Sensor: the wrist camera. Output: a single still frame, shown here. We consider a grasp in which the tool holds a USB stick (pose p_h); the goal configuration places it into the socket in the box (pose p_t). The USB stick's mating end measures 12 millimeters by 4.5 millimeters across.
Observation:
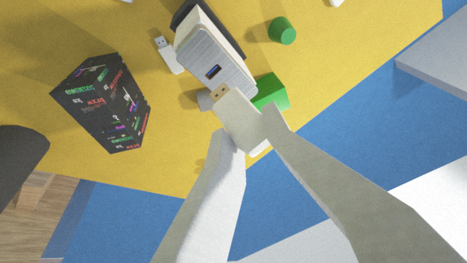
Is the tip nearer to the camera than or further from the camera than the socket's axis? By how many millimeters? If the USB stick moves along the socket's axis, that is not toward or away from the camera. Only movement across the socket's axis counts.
0 mm

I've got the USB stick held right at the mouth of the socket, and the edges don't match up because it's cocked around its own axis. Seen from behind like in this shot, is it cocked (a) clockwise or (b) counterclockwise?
a

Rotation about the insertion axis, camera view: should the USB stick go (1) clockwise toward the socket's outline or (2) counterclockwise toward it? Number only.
2

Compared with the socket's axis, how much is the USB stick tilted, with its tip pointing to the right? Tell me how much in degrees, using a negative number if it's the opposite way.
-16

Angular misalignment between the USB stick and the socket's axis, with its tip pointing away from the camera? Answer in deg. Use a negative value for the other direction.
-6

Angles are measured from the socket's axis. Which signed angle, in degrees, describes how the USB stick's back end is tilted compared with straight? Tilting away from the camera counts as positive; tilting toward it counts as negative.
+6°

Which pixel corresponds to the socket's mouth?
(213, 72)

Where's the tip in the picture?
(218, 89)

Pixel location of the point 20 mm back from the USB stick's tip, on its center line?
(232, 108)

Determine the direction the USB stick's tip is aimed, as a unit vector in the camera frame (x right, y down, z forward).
[-0.46, -0.66, 0.59]

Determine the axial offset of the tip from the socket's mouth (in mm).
25

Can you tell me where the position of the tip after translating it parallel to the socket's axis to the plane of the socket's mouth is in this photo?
(213, 72)
